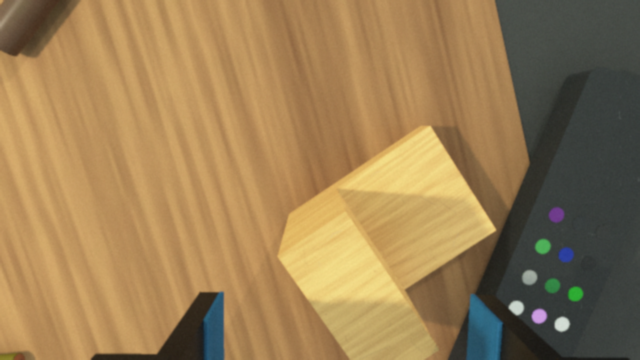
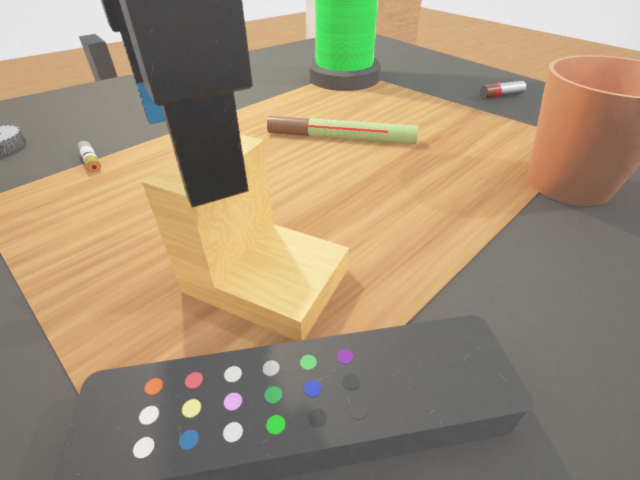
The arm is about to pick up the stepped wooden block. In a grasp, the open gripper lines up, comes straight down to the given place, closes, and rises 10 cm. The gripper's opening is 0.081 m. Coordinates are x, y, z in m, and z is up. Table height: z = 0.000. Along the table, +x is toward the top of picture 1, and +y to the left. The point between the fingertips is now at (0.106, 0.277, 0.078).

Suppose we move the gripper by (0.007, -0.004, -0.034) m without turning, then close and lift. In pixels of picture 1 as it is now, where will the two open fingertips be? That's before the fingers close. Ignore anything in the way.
(251, 271) and (449, 273)

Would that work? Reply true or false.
true
